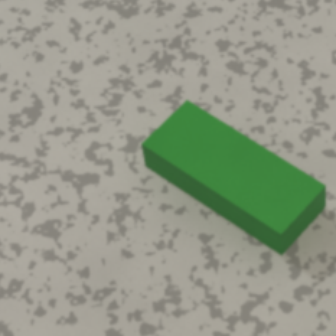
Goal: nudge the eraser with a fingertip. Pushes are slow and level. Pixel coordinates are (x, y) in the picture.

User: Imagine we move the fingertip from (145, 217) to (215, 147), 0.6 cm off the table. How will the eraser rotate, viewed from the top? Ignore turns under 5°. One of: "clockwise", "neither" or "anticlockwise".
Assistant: clockwise
